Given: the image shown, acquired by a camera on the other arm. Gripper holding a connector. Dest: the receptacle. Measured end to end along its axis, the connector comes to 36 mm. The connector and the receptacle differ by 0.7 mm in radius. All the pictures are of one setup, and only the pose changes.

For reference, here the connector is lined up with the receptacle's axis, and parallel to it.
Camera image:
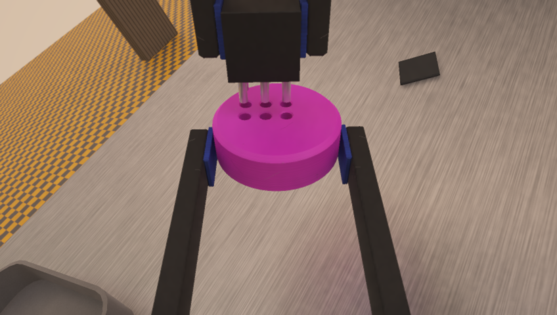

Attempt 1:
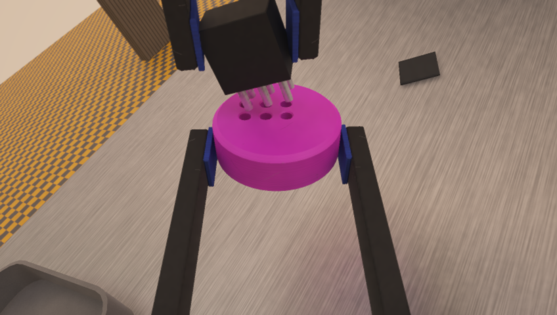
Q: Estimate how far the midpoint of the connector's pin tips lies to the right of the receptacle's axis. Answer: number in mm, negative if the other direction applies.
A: 1.8
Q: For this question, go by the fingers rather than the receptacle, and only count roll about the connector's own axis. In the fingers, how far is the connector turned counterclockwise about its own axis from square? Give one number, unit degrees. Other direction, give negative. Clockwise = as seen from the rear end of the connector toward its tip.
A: -14
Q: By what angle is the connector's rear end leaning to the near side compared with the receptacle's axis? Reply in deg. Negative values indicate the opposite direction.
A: -1
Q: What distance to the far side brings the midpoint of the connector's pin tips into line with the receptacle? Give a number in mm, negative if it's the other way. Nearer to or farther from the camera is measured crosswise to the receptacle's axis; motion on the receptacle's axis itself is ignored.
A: 0.5

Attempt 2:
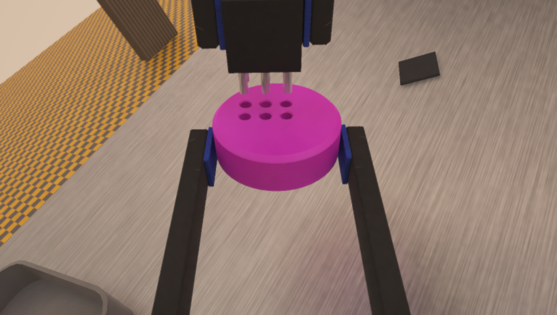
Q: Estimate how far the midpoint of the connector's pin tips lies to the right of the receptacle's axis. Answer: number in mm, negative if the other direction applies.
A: 0.4
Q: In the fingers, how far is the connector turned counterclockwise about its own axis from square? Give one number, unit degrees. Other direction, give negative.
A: -3
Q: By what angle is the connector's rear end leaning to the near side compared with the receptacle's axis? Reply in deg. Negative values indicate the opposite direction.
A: 0
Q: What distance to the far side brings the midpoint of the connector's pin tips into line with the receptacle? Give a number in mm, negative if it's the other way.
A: 0.0

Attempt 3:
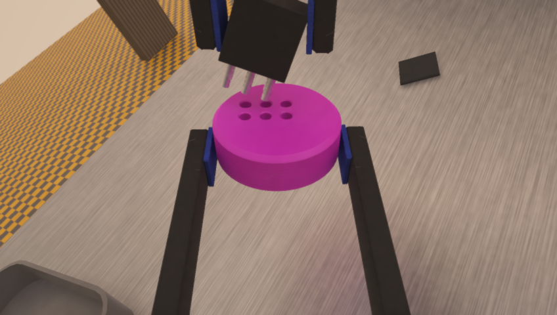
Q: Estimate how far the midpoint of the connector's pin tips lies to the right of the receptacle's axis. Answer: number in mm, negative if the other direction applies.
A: -7.1
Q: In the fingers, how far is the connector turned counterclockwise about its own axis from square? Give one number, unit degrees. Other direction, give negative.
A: 2
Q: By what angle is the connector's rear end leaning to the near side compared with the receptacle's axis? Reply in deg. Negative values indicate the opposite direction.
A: -6
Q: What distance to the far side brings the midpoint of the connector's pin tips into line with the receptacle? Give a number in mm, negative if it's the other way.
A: -4.9

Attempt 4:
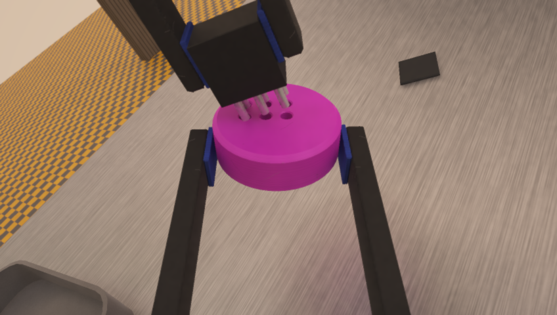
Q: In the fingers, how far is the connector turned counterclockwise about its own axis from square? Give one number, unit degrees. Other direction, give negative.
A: 0
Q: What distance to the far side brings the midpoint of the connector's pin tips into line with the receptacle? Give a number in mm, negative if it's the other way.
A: 2.8

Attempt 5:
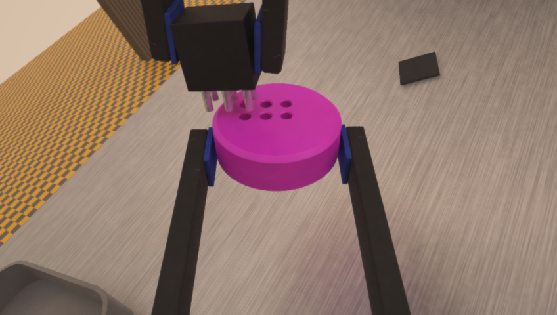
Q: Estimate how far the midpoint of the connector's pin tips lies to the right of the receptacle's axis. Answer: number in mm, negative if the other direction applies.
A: -13.1
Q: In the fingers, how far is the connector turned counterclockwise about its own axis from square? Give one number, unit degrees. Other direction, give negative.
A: -2
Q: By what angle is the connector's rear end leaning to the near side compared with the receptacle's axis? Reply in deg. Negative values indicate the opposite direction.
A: -4
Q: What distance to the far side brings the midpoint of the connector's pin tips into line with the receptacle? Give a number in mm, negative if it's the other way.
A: -1.8

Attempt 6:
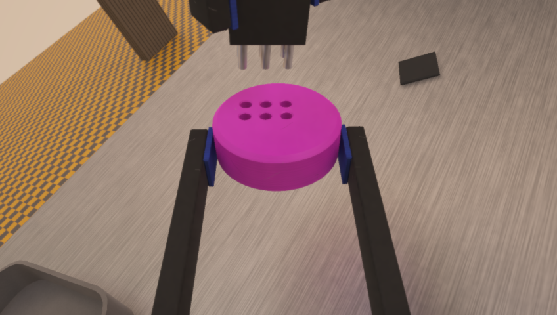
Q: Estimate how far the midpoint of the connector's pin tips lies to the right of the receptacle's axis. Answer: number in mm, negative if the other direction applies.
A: 0.1
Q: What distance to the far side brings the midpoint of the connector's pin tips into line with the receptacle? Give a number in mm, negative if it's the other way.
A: -0.4

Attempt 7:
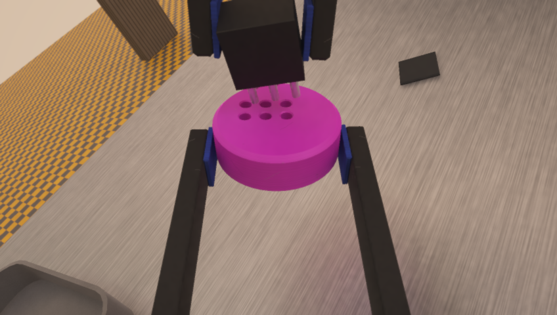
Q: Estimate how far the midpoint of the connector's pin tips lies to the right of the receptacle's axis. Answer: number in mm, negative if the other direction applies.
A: 4.0
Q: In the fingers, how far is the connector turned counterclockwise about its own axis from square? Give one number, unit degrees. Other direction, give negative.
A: 1
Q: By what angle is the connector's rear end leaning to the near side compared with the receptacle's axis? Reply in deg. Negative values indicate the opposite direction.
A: 10
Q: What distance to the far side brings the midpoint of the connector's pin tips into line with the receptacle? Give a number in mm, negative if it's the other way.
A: -3.3
